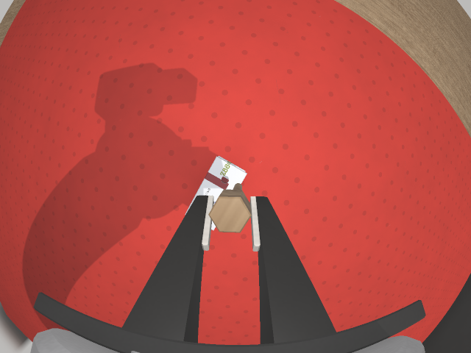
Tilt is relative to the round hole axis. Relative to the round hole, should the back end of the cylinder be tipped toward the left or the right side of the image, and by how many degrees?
Toward the right side, 4 degrees
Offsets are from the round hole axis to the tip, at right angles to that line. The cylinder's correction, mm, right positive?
-9 mm
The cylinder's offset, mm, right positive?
9 mm
